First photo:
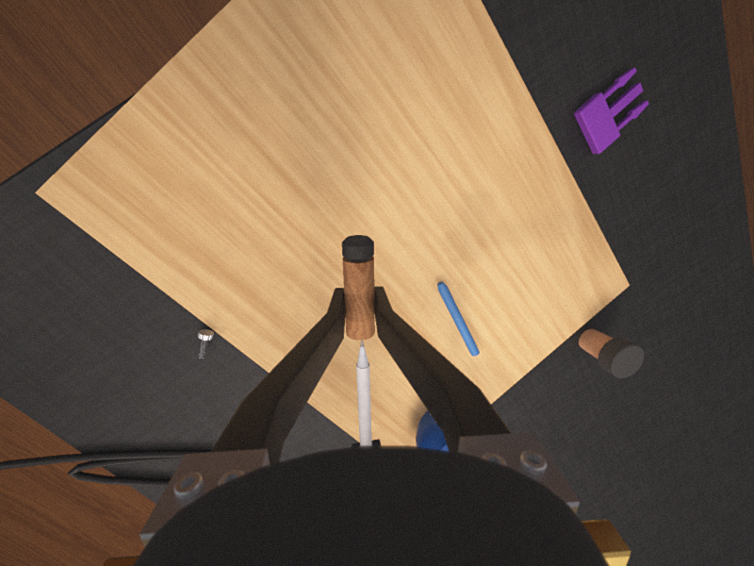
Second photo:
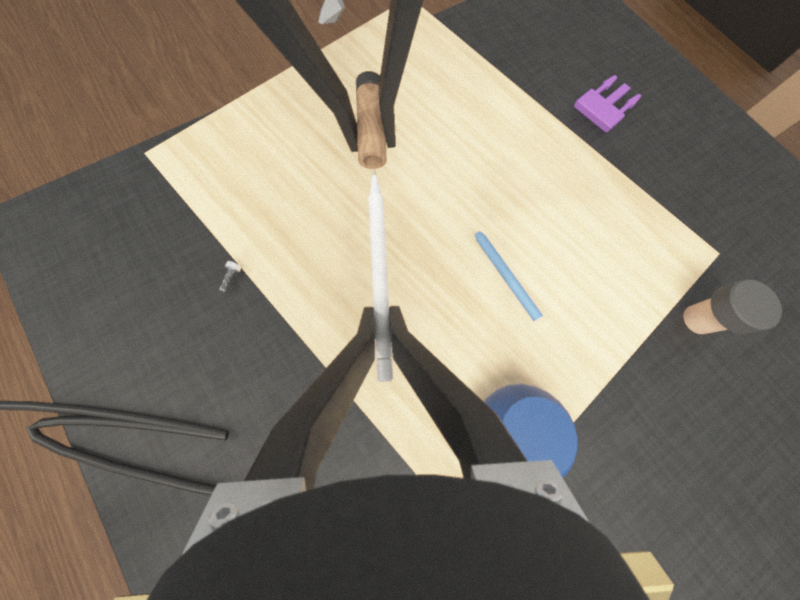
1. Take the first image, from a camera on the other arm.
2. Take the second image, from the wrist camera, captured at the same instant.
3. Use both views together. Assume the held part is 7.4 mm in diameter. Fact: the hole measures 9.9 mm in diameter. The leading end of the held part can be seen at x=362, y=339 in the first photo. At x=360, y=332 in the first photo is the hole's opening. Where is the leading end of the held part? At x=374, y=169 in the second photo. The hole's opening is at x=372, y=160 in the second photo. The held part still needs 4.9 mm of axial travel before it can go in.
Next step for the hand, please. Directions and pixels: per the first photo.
It's lined up and straight, so slide it straight in.
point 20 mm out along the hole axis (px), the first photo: x=361, y=363
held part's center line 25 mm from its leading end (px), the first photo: x=363, y=378
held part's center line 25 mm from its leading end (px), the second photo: x=376, y=213
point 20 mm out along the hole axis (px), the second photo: x=374, y=195
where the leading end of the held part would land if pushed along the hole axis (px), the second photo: x=373, y=161
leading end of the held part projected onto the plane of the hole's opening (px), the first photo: x=361, y=331
